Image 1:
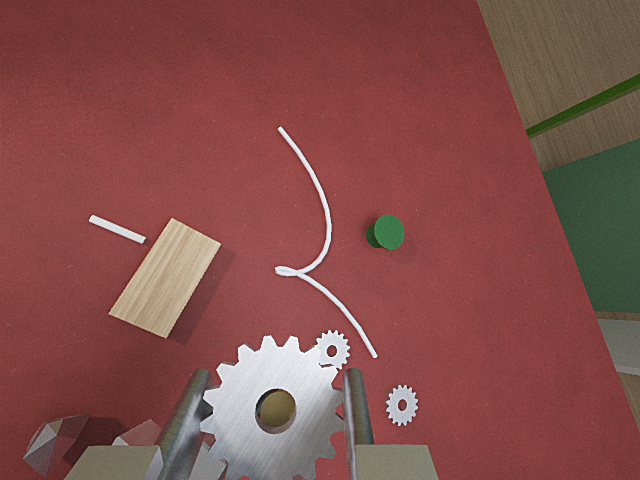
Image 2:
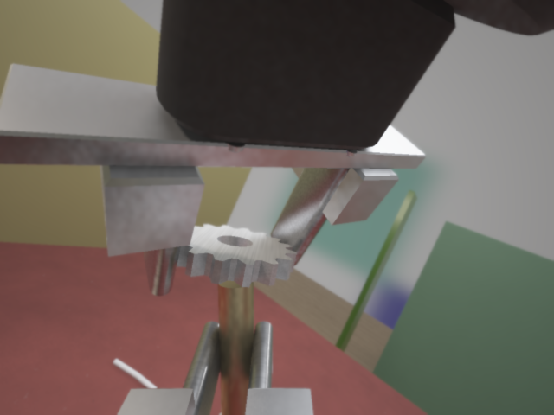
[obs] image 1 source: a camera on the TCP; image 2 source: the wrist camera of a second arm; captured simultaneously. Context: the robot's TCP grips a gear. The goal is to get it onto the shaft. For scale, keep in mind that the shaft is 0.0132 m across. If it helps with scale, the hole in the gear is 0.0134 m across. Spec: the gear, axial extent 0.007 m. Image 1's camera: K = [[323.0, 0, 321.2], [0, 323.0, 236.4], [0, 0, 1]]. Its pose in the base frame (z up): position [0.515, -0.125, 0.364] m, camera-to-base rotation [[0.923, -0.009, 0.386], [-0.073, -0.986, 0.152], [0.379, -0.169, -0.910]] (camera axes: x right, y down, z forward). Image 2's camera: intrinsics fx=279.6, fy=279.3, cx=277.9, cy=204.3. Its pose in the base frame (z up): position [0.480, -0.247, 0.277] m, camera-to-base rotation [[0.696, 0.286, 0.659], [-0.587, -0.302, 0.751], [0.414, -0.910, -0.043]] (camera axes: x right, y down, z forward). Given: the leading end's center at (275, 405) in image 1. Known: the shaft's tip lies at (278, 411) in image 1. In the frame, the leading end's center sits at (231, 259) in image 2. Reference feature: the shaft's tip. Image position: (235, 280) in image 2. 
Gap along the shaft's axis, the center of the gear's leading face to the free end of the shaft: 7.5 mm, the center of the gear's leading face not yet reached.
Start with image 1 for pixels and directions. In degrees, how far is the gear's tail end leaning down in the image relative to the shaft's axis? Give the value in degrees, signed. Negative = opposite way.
6
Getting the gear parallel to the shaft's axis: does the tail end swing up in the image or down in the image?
Up
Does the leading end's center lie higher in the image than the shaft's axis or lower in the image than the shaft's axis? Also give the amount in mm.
Higher, 3 mm
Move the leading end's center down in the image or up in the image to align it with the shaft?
Down
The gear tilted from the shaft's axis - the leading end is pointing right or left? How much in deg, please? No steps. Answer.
Left, 9°
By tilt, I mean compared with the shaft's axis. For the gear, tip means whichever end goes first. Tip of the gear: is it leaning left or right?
Left.
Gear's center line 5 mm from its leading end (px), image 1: (275, 409)
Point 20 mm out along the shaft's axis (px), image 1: (269, 421)
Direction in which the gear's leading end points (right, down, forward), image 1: [-0.15, 0.25, 0.96]
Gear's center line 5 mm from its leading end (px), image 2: (234, 246)
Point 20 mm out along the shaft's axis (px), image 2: (234, 228)
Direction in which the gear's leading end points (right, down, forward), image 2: [-0.19, 0.97, 0.12]
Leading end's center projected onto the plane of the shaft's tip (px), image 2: (232, 278)
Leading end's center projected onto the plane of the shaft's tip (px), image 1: (278, 402)
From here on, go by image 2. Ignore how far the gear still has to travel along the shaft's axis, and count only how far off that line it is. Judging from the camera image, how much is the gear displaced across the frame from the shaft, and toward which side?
1 mm toward the left
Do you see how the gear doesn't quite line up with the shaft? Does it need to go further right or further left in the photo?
It needs to go further right.
